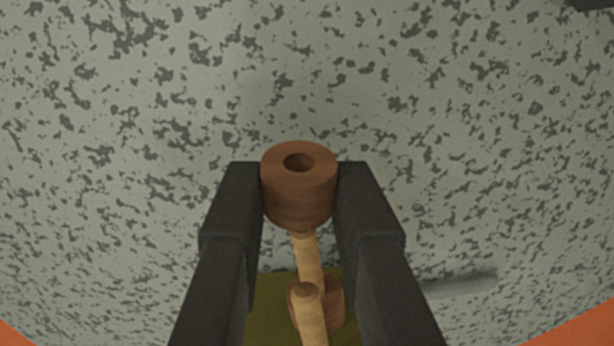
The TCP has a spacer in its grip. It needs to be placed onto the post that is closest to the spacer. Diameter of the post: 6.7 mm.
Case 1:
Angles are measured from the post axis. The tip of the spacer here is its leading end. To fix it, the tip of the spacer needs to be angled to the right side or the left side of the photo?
It needs to be angled to the right side.

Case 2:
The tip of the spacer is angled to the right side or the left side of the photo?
It is angled to the left side.
